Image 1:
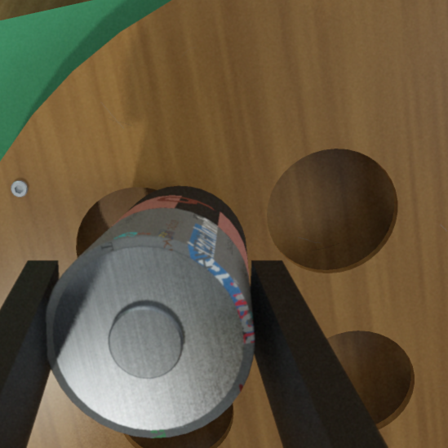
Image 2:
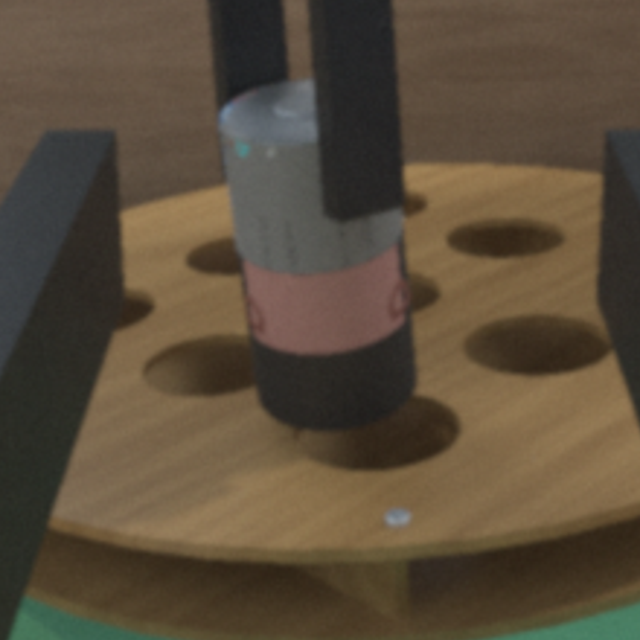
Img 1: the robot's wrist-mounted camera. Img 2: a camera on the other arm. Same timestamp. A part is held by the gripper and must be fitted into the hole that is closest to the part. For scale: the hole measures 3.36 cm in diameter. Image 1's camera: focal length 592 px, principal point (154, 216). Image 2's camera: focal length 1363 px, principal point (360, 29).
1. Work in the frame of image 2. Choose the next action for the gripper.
Swing the part's back end 8.1° further from the camera, pivoting on its tip. Move the part 0.73 cm to the right and 0.86 cm nearer to the camera. Then push it straight in.
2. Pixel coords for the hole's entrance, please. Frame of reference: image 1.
(138, 248)
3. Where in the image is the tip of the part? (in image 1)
(181, 249)
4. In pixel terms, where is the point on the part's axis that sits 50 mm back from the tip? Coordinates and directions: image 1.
(155, 316)
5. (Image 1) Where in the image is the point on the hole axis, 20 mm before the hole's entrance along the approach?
(134, 276)
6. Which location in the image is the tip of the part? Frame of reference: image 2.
(337, 384)
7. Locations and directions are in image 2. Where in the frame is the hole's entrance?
(377, 429)
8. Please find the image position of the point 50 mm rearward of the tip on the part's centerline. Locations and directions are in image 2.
(311, 161)
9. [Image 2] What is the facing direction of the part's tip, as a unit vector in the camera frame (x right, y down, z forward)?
[0.10, 0.94, 0.32]
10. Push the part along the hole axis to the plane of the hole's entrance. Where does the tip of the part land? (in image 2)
(339, 412)
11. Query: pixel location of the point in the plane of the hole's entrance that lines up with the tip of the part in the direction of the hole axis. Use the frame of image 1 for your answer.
(180, 242)
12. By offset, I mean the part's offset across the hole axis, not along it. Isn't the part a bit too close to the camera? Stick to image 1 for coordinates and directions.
Yes
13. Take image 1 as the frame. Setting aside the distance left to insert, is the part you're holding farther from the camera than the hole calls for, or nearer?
Nearer
